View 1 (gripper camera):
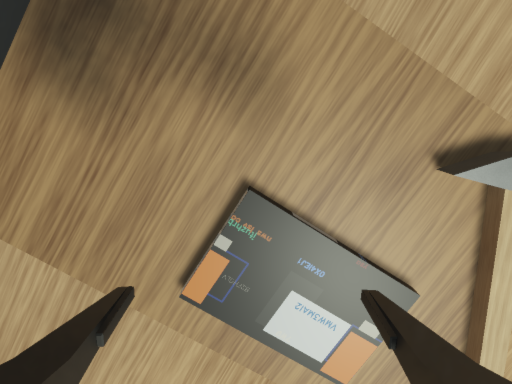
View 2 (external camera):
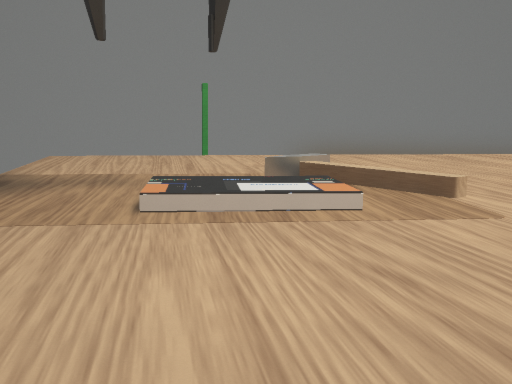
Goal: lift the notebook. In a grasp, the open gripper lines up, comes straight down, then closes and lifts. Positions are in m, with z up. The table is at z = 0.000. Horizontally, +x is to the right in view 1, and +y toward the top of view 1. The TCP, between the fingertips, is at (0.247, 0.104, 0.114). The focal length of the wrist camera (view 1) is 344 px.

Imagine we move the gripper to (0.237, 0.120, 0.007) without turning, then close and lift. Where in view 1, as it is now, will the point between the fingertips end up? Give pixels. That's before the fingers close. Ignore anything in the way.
(234, 189)

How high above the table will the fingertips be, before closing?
0.007 m

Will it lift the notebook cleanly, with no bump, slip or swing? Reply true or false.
false

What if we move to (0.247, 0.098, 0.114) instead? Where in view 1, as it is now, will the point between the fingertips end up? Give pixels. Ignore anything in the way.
(248, 308)

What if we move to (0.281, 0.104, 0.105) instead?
(329, 281)
